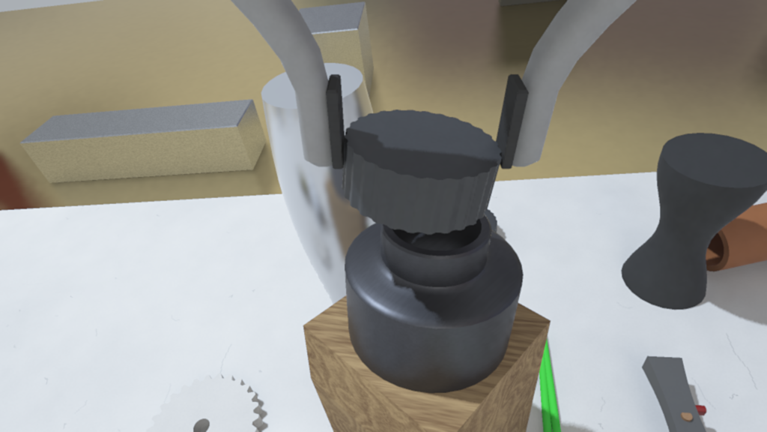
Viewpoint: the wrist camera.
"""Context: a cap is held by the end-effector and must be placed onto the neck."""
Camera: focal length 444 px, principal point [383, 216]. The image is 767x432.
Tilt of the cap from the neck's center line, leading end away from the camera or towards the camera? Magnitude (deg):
0.0°
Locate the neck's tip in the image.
[435, 222]
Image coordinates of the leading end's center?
[415, 189]
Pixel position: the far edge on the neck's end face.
[436, 194]
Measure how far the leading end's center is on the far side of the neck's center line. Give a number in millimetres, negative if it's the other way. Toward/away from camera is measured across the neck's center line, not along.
-5
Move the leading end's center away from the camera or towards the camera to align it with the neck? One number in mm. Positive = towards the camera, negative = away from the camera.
-5
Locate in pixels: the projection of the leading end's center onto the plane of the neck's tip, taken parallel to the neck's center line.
[413, 232]
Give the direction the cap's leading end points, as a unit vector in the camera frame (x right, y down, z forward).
[-0.10, 0.82, 0.57]
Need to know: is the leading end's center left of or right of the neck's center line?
left
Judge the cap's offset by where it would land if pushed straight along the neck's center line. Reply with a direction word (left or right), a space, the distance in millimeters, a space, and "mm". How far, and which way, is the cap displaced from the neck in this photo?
left 6 mm
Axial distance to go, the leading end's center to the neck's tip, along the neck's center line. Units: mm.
13 mm
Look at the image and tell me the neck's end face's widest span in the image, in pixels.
107 px
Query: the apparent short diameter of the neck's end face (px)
61 px
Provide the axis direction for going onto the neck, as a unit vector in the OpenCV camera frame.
[0.00, 0.83, 0.56]
